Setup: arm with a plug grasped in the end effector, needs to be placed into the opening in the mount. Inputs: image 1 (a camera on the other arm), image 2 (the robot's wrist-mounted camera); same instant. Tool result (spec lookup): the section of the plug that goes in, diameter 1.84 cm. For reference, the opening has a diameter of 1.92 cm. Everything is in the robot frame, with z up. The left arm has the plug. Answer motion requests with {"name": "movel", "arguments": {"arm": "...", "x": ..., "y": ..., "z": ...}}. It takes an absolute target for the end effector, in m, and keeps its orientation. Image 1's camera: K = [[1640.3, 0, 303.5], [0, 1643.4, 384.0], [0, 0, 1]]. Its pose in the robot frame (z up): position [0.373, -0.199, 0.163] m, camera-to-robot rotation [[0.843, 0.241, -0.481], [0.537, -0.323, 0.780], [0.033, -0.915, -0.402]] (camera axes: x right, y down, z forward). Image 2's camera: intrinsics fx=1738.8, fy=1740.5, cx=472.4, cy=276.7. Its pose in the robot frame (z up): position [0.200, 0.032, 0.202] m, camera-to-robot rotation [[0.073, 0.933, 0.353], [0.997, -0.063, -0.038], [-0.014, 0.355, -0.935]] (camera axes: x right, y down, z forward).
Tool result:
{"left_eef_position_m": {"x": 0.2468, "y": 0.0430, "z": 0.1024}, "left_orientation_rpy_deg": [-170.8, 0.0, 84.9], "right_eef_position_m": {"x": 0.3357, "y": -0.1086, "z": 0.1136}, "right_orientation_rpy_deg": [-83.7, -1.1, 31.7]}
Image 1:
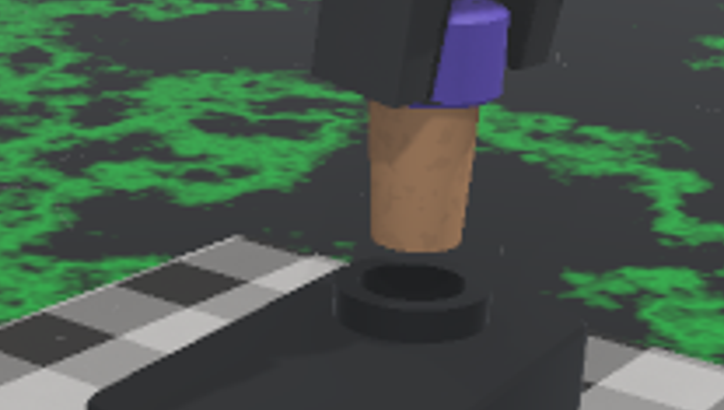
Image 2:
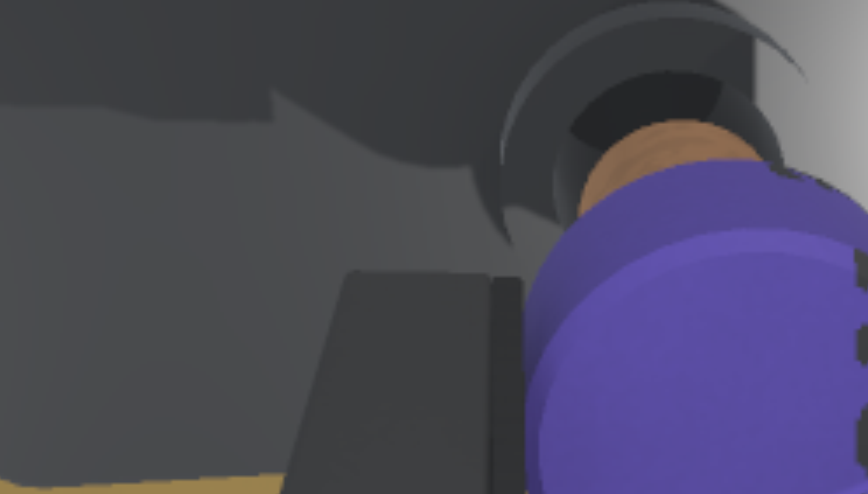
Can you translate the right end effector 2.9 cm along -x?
{"name": "movel", "arguments": {"arm": "right", "x": 0.3067, "y": -0.1086, "z": 0.1136}}
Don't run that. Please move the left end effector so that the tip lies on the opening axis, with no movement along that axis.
{"name": "movel", "arguments": {"arm": "left", "x": 0.2468, "y": 0.0430, "z": 0.1024}}
